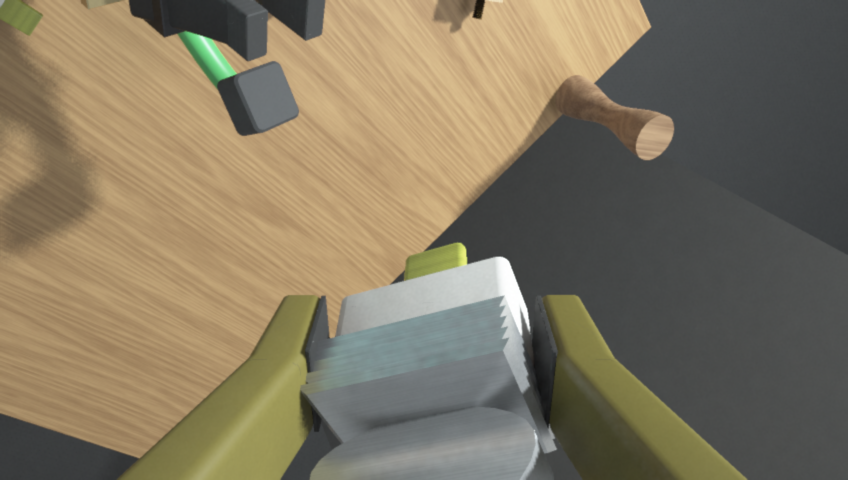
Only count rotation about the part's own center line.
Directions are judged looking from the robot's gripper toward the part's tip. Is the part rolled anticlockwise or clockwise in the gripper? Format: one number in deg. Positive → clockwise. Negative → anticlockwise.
-20
